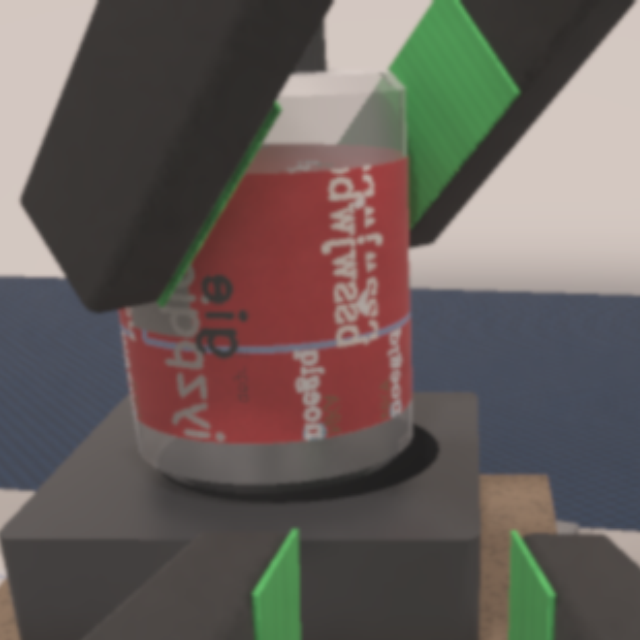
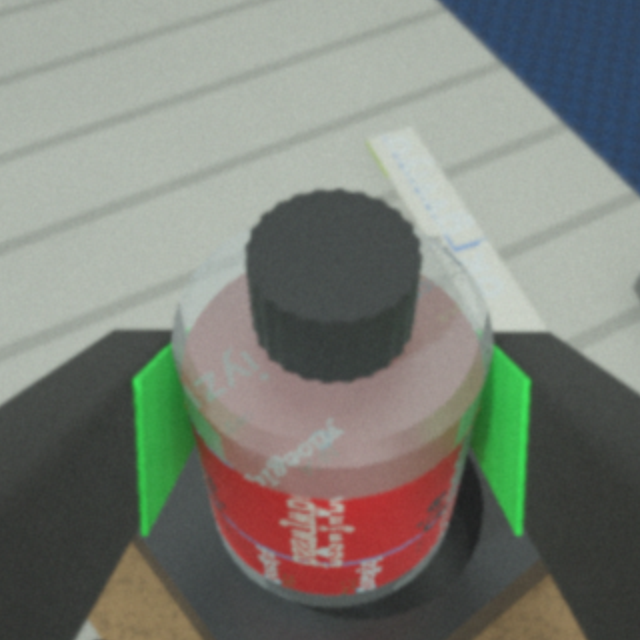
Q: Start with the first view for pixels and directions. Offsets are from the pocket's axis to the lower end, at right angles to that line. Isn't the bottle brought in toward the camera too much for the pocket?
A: Yes

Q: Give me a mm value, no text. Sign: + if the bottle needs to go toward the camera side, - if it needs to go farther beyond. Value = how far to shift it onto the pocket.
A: -3.7

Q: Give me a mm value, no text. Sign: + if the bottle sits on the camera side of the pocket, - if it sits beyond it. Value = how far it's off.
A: 3.7

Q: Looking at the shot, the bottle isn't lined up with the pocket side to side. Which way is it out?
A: Left
